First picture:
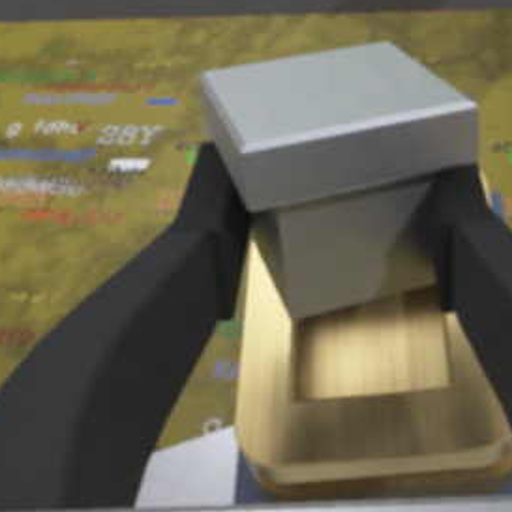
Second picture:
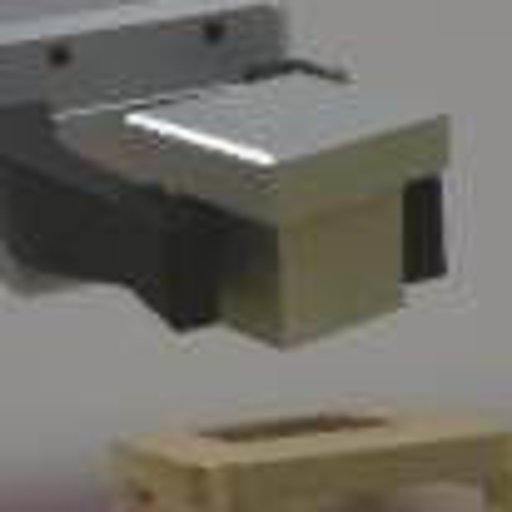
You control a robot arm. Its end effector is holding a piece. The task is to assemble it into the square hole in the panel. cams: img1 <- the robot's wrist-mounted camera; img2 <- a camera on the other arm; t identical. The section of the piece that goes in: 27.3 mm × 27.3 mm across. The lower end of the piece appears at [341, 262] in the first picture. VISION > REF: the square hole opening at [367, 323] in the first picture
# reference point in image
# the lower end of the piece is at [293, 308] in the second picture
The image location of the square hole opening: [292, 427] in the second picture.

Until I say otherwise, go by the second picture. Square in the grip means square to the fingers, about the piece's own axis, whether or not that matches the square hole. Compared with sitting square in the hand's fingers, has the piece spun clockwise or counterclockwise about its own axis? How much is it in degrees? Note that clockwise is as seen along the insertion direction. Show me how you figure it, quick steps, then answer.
Across its lower end, its midline runs from [232, 330] to [351, 287]
Square in the fingers, that would run from [219, 321] to [365, 295]
So it's rolled about 19° counterclockwise
So: counterclockwise, 19 degrees
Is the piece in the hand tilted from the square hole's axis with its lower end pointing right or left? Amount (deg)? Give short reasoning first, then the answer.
Lower end at [293, 308]
30 mm back along its center line: [286, 141]
If it were straight, that would be at [278, 135]
The difference has a component of 6.9 px right
At about 5.87 px/mm, that's 6.9 / 5.87 = 1.2 mm
Its back end leans asin(1.2 / 30) = 2° that way, so its lower end points left
So: left, 2 degrees
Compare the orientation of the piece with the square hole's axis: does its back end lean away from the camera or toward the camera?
toward
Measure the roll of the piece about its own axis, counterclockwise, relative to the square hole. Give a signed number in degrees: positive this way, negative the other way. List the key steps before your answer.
Across its lower end, its midline runs from [232, 330] to [351, 287]
Matched to the square hole, that would run from [219, 321] to [365, 295]
So it's rolled about 21° counterclockwise
So: 21
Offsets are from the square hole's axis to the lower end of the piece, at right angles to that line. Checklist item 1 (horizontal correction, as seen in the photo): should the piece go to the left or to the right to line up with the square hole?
Left
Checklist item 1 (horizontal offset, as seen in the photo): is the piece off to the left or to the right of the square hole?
Right
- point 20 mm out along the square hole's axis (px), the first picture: [353, 263]
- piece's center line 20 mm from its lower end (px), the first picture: [333, 165]
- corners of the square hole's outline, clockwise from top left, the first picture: [297, 271], [435, 256], [448, 383], [292, 398]
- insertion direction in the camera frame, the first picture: [0.14, 0.73, 0.67]
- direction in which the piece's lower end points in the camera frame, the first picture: [0.06, 0.93, 0.37]
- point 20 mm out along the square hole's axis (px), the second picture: [282, 313]
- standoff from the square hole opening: 20.8 mm
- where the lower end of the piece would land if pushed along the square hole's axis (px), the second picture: [303, 426]
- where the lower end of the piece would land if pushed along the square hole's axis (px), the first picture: [358, 324]
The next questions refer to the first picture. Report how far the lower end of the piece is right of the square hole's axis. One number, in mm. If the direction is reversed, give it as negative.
-2.0
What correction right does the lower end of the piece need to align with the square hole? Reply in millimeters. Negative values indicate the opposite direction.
2.0
